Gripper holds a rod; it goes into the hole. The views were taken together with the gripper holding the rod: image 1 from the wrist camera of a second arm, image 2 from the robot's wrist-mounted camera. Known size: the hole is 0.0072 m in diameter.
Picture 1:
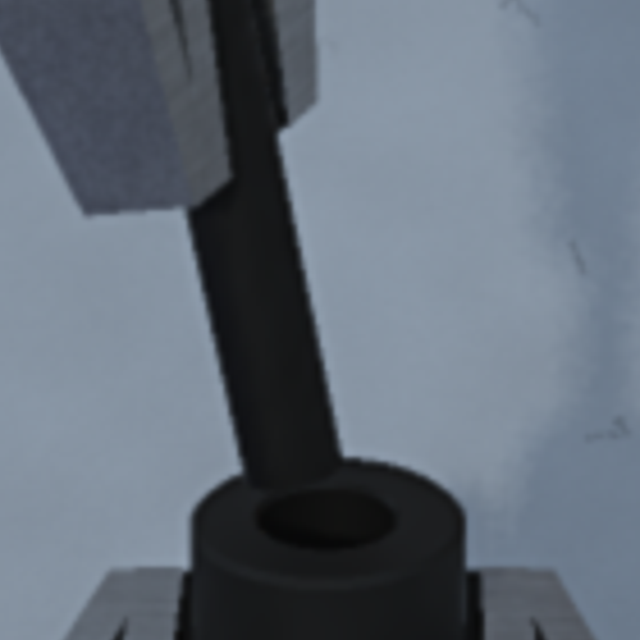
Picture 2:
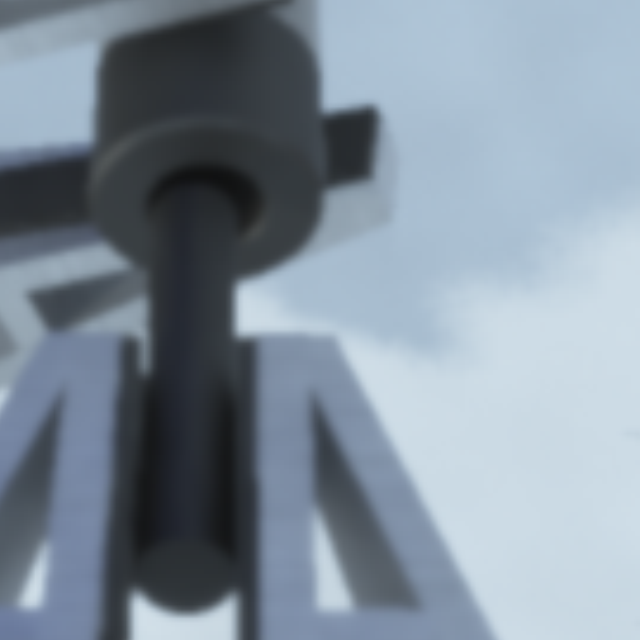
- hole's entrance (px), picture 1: (327, 515)
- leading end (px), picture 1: (293, 469)
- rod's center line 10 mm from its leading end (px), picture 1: (255, 286)
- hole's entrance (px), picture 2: (206, 207)
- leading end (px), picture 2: (194, 221)
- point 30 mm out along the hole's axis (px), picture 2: (199, 602)
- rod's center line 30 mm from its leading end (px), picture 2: (185, 551)
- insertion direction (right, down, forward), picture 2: [0.02, -0.76, 0.66]
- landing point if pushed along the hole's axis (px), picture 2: (194, 189)
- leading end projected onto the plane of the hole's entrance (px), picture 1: (294, 516)

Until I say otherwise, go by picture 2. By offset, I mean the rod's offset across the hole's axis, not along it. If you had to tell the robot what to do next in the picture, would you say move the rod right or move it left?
I'd say move it right.

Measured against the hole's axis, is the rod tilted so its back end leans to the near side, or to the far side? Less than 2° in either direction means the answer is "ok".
near side

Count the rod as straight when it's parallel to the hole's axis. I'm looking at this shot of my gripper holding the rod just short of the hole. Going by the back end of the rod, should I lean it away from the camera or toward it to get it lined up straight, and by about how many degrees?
Away from the camera, 11°

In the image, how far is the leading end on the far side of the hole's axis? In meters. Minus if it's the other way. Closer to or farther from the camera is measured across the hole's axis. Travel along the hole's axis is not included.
-0.0016

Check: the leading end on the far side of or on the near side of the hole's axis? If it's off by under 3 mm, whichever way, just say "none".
none

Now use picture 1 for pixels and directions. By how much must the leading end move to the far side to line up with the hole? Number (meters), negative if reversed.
0.0001
